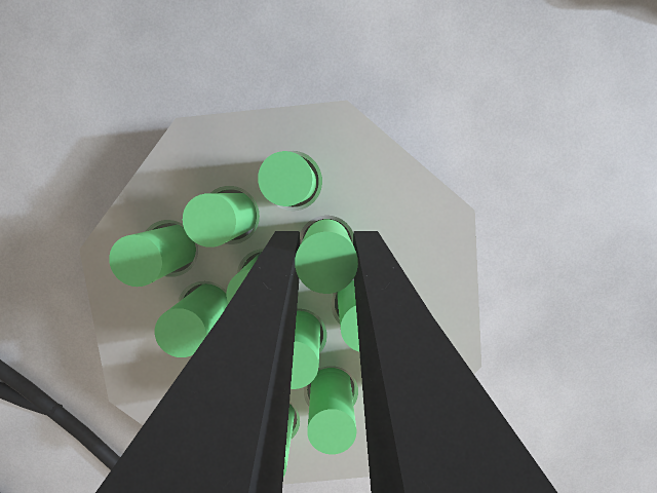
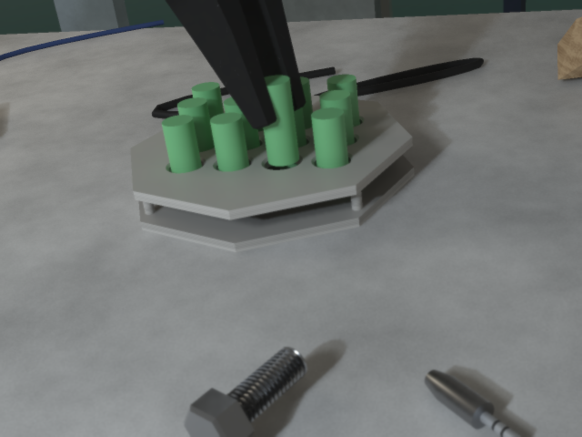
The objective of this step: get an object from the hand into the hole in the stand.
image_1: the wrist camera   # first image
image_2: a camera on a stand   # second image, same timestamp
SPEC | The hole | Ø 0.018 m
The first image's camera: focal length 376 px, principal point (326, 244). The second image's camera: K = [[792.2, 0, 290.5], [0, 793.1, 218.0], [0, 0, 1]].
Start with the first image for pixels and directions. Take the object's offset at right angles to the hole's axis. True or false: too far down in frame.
False
